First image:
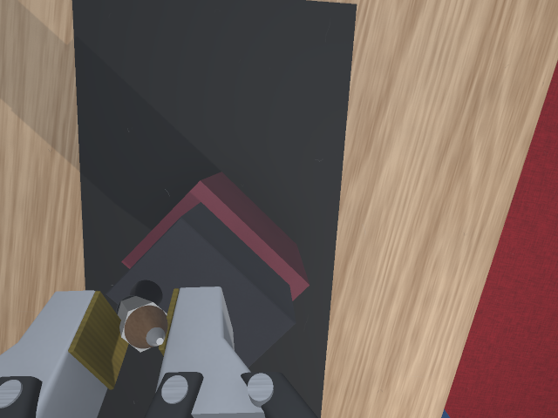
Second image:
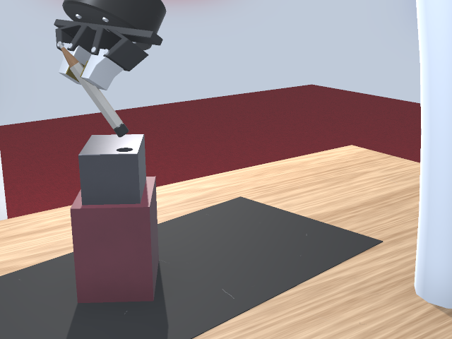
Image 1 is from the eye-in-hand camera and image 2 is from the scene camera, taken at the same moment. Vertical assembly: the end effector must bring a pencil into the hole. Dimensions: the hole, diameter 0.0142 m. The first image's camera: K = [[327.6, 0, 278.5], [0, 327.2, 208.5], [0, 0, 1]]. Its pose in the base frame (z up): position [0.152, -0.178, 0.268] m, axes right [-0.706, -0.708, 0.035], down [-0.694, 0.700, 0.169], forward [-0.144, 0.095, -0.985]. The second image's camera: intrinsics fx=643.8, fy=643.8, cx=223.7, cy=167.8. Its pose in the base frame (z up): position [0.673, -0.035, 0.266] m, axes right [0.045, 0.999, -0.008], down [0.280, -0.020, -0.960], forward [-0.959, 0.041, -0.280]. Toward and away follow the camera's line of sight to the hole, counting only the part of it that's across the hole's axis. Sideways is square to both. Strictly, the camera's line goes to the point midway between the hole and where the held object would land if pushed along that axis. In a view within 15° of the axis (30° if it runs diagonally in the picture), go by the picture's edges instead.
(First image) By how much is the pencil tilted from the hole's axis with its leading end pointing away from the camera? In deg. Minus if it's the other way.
33

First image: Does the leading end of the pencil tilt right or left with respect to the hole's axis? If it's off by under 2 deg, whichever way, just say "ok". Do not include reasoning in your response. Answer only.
Left

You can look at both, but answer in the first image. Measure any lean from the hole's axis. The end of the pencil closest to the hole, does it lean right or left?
It leans left.

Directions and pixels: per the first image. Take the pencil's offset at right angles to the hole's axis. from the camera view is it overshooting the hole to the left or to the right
to the left
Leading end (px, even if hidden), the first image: (130, 308)
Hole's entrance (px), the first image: (146, 295)
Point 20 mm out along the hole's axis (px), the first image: (127, 317)
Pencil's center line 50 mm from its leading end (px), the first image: (140, 319)
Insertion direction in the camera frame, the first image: [-0.04, -0.17, 0.99]
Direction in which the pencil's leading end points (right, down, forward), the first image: [-0.44, 0.21, 0.87]
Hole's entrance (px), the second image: (124, 149)
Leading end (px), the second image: (124, 134)
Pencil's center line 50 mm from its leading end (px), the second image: (88, 84)
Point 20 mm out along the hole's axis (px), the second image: (123, 126)
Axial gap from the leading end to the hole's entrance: 13 mm
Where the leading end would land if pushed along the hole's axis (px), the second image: (125, 150)
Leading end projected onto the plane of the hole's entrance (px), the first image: (143, 294)
